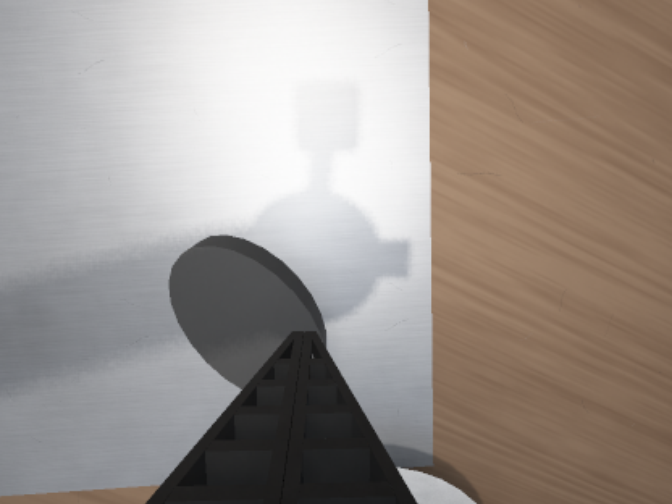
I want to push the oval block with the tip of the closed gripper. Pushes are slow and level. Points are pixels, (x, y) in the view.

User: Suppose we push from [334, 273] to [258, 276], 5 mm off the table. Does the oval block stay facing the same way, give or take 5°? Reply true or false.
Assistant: false
